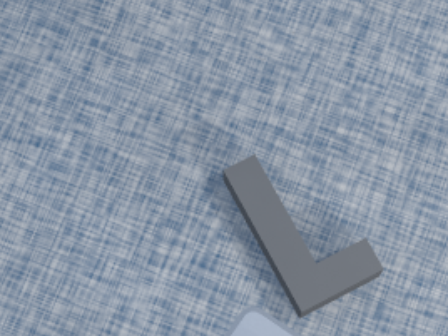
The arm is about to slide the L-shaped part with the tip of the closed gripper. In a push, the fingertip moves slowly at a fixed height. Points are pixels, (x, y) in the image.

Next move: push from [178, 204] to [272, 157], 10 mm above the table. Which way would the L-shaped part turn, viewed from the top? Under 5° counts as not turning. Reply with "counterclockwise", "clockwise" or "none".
clockwise

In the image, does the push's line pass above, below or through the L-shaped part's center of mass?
Above it

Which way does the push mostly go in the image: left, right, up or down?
right
